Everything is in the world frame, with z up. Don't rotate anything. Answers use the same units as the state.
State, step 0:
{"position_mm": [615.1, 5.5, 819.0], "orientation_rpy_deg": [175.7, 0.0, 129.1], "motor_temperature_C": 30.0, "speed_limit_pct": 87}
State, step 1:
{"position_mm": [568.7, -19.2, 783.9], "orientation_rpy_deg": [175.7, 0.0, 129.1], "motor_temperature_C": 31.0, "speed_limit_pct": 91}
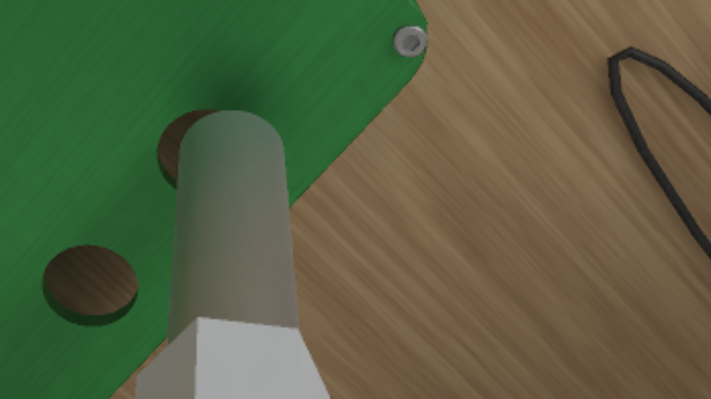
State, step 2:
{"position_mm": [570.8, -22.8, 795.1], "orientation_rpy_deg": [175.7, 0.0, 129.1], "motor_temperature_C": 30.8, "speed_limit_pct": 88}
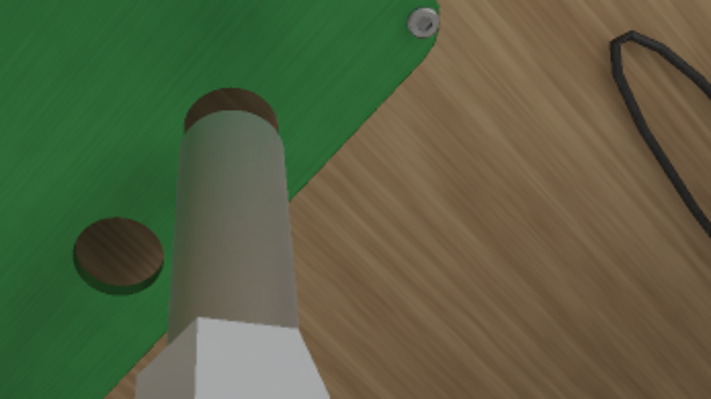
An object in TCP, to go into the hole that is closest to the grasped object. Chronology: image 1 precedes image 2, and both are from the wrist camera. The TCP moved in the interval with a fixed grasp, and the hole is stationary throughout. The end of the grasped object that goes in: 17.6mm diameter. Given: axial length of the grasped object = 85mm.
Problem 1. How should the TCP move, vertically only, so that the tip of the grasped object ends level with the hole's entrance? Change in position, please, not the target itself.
[0.0, 0.0, -20.0]
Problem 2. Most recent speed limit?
88%
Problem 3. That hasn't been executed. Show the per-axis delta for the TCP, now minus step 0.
[-44.3, -28.3, -23.9]
